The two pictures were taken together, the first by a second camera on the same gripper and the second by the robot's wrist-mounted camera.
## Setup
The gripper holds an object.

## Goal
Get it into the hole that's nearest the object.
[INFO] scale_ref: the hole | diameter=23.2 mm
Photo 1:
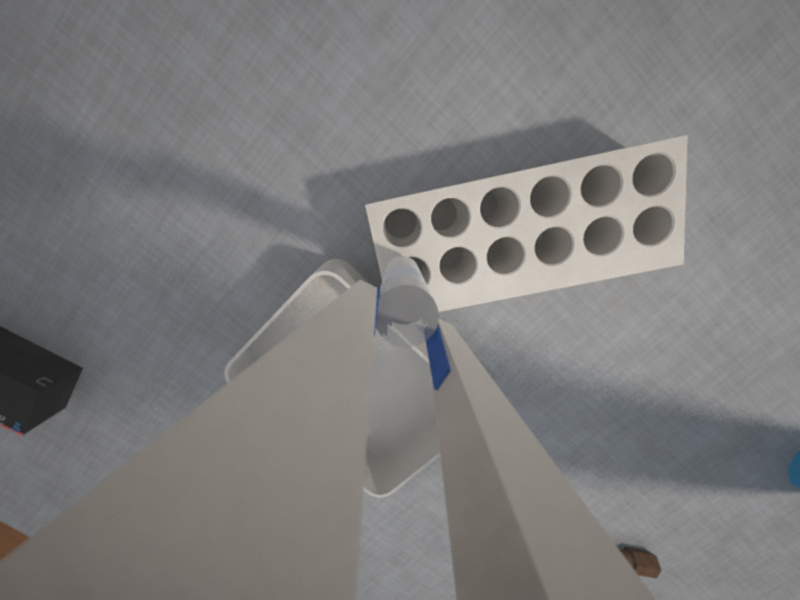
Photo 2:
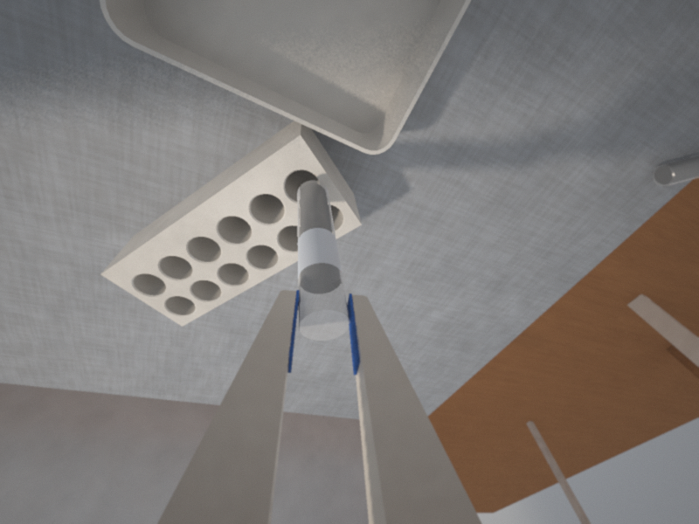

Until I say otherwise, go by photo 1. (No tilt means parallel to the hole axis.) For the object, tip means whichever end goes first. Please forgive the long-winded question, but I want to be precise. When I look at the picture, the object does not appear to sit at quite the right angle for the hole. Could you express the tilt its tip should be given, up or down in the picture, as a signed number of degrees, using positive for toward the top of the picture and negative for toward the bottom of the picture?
+5°
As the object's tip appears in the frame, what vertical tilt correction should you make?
Tip tilted up
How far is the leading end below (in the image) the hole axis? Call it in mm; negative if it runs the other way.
-3.4
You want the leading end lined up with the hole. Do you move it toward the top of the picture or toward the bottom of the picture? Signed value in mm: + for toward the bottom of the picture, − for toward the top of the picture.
+3.4
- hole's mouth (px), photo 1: (411, 275)
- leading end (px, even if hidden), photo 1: (402, 272)
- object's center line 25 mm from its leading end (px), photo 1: (402, 278)
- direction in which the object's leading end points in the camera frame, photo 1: [0.01, -0.20, 0.98]
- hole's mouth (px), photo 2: (302, 187)
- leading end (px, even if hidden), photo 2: (312, 193)
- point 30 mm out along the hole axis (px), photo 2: (301, 208)
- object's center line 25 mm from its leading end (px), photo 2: (314, 215)
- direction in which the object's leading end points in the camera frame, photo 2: [-0.12, -0.66, 0.74]
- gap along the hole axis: 7.6 mm
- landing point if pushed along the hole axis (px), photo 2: (312, 188)
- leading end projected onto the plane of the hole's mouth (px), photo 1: (401, 269)
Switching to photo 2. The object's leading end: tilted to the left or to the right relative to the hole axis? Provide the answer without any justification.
left
